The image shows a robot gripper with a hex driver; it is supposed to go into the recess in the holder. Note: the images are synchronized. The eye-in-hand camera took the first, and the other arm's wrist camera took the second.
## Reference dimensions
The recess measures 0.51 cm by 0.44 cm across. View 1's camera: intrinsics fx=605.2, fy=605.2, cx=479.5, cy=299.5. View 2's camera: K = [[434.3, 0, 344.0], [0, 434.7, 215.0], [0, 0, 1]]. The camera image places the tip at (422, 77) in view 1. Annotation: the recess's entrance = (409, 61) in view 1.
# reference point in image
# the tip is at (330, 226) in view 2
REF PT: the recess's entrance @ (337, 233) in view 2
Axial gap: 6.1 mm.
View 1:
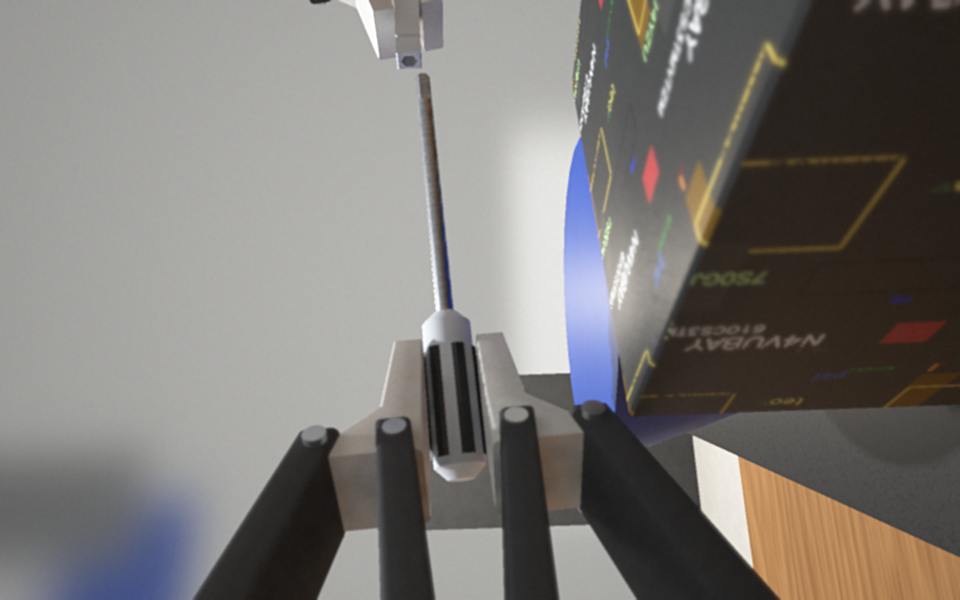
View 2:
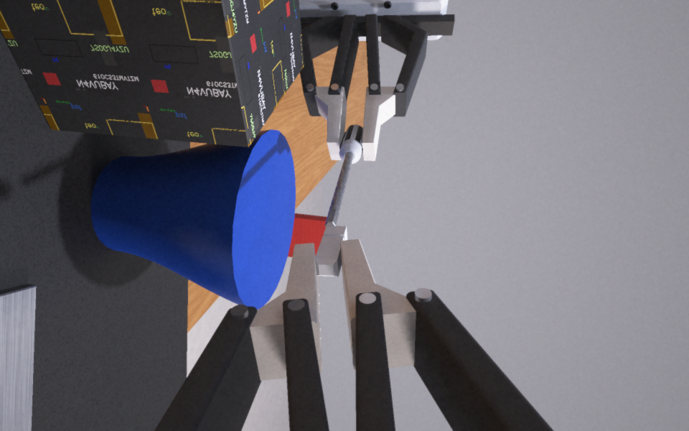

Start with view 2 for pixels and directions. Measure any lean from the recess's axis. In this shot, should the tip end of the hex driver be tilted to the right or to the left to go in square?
It should be tilted to the left.
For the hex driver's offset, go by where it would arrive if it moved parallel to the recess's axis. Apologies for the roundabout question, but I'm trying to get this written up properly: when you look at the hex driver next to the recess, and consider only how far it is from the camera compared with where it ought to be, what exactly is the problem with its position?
It's too far from the camera
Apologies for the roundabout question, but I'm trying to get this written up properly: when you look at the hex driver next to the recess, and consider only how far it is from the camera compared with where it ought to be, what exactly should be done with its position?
Move it closer to the camera
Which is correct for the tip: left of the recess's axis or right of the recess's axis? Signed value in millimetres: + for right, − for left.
-3.5
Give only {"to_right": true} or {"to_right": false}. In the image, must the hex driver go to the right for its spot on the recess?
{"to_right": true}
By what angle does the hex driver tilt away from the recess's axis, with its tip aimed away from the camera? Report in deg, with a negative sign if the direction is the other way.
-1
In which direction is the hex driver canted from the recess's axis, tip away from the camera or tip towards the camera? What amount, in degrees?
1° towards
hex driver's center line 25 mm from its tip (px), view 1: (428, 143)
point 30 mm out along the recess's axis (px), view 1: (412, 140)
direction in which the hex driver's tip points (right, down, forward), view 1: [-0.11, -0.92, 0.38]
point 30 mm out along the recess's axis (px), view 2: (347, 198)
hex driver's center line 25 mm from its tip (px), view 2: (337, 198)
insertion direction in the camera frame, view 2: [-0.14, 0.47, -0.87]
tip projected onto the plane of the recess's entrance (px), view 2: (327, 233)
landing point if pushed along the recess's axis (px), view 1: (421, 61)
